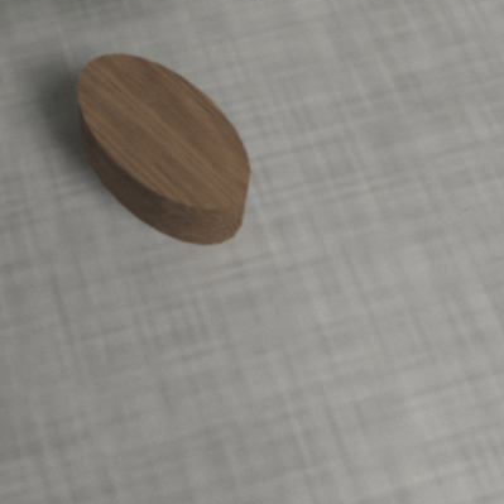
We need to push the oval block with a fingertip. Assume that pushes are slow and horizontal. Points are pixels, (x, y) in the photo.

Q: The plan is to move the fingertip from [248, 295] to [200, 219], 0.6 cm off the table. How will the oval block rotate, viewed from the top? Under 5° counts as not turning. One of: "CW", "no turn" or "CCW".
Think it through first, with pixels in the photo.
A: In the photo, it goes mostly up.
The center of mass is at [161, 148]. Projected to the push's height, it's at [160, 159].
The push's line passes through the center of mass.
Pushing up, through the center of mass, slides it with almost no turn.
Answer: no turn
